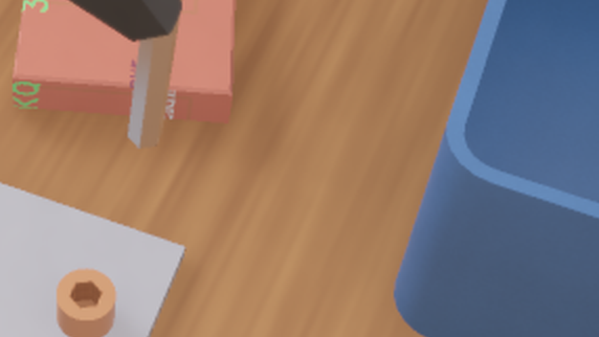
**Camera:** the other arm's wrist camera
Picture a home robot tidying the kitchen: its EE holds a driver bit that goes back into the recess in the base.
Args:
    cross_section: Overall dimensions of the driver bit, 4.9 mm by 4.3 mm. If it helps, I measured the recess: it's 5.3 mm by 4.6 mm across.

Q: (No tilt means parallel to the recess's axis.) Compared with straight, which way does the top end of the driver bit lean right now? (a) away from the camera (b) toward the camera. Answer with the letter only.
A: b

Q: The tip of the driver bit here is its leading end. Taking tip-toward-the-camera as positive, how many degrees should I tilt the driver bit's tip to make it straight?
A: 3.2 degrees

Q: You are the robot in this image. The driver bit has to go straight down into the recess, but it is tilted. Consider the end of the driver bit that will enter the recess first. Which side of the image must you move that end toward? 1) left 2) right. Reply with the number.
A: 2

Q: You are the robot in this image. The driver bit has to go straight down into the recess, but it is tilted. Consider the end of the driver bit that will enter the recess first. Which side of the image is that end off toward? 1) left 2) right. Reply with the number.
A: 1

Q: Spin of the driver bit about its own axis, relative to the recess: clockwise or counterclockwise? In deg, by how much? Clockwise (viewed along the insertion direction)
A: counterclockwise, 1.1°

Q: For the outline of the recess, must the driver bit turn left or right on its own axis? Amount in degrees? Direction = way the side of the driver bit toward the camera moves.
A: left, 1.1°

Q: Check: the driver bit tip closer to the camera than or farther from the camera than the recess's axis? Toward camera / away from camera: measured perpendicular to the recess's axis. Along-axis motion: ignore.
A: farther
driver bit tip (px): (144, 136)
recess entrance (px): (86, 294)
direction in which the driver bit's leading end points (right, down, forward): [-0.01, 0.59, 0.81]
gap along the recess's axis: 41.4 mm
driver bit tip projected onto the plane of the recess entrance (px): (133, 287)
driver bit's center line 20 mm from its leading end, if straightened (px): (151, 45)
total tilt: 3.8°
